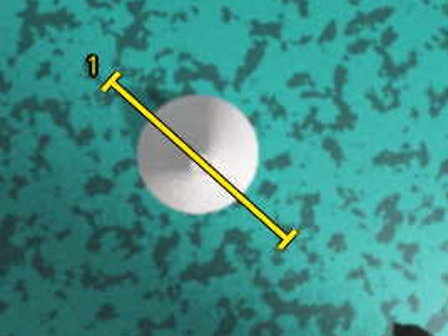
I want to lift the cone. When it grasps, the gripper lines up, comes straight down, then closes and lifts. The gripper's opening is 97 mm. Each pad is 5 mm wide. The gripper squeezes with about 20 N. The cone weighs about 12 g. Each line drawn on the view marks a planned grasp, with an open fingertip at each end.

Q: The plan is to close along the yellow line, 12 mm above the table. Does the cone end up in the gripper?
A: No
